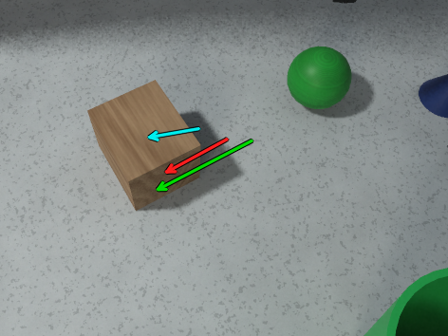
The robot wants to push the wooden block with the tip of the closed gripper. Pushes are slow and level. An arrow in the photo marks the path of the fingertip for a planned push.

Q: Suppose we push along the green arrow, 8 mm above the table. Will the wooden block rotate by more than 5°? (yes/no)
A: yes
